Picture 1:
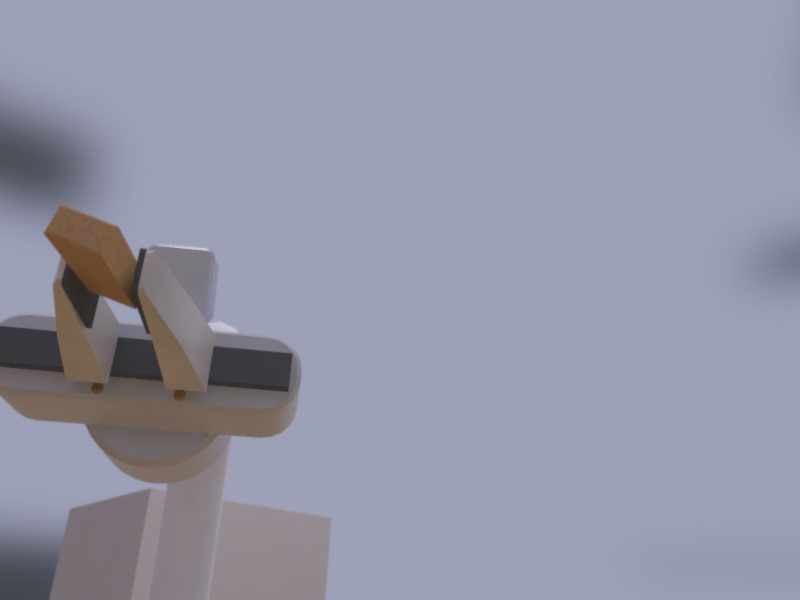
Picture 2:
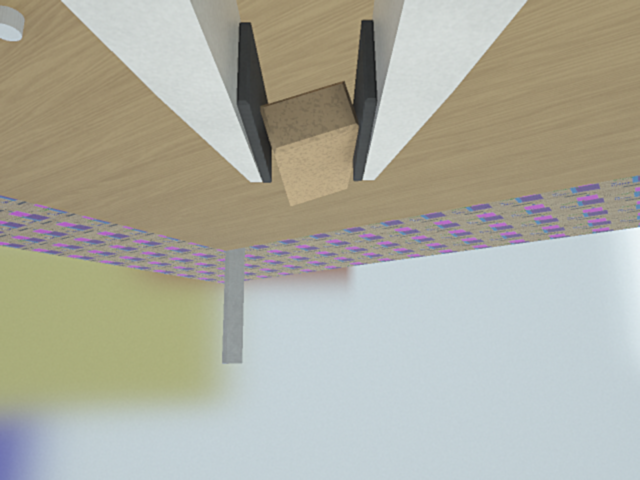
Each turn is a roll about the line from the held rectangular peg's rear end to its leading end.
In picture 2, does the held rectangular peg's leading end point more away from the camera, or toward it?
away
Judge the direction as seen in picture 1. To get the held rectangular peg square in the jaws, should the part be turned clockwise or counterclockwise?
counterclockwise
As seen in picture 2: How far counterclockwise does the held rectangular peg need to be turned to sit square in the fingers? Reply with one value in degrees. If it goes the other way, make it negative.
-17
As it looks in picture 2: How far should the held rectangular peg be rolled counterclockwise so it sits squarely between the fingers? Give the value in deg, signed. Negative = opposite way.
-17
